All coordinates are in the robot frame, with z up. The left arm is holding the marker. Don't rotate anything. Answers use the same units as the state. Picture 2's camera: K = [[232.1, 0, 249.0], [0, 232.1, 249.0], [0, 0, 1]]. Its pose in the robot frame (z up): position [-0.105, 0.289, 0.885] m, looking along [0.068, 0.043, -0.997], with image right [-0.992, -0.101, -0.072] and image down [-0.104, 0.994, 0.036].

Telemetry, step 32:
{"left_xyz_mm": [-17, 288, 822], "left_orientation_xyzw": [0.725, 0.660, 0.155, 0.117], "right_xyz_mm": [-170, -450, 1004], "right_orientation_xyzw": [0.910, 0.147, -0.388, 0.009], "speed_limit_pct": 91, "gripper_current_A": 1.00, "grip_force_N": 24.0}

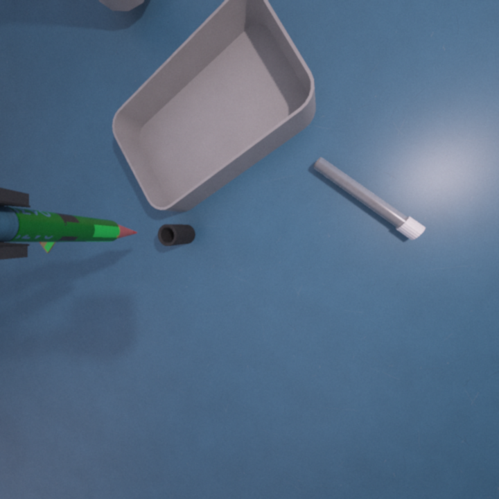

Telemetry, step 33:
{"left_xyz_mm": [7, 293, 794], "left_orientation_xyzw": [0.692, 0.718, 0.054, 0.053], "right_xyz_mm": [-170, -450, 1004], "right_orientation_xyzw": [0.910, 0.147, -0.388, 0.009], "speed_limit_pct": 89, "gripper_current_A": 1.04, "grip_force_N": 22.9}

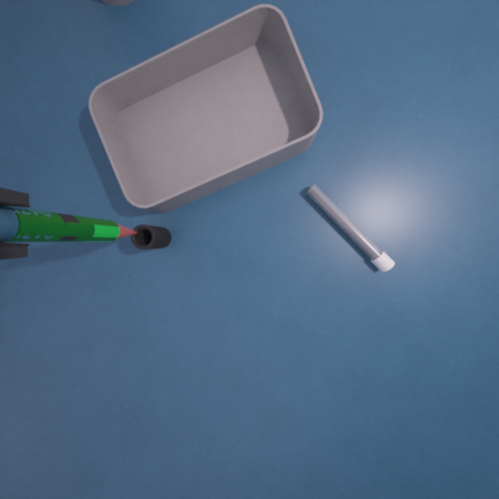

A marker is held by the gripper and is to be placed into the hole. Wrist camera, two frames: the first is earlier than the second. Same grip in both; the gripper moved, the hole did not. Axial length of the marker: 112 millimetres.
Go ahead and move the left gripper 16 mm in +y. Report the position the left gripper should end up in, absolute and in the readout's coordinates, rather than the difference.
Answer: [7, 309, 794]
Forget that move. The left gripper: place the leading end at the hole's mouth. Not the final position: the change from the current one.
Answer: [-3, 3, -6]
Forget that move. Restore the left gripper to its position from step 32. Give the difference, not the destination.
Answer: [-24, -5, 28]
